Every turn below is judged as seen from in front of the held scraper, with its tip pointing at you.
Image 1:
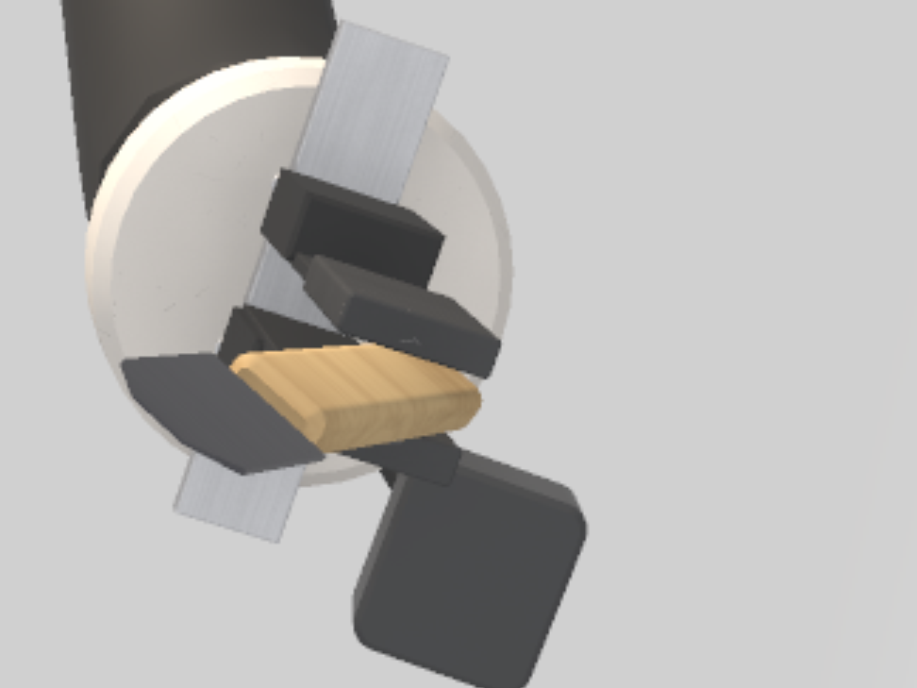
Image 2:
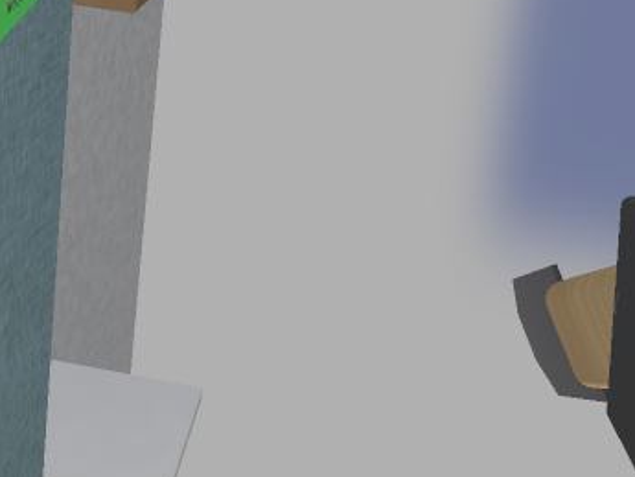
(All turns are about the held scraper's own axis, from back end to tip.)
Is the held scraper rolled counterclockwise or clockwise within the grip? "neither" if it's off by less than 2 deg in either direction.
clockwise
